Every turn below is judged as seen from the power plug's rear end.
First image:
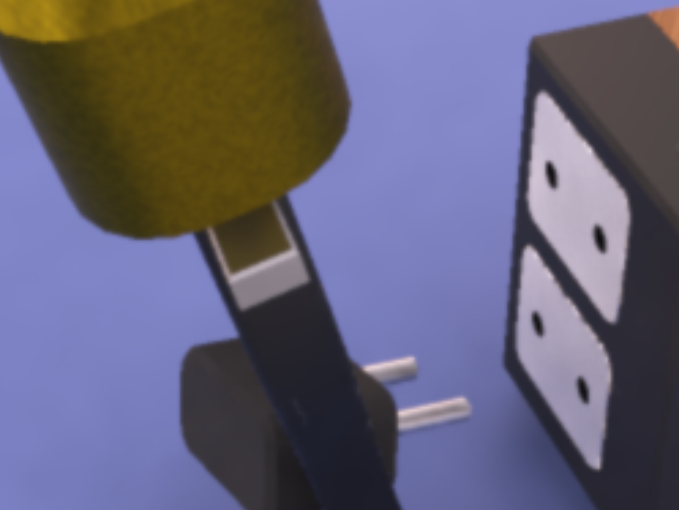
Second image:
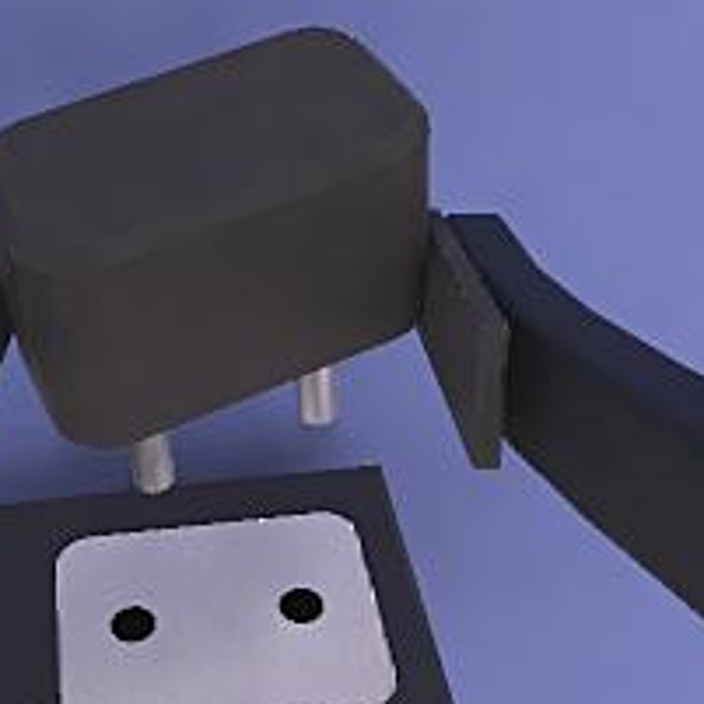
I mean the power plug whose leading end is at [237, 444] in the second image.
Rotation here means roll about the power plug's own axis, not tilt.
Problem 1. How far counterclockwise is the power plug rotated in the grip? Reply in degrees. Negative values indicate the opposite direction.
23.7
